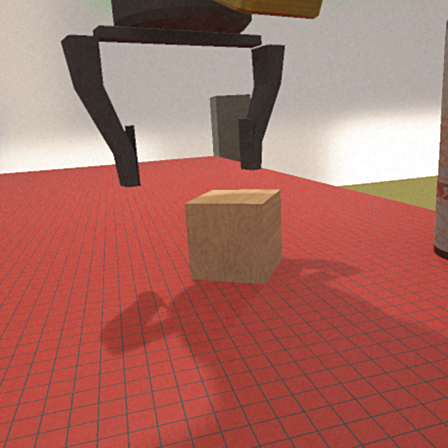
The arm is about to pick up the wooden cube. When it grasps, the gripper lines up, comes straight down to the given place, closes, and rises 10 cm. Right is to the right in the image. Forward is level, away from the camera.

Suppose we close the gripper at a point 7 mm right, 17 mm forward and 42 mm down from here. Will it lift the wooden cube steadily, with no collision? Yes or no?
No
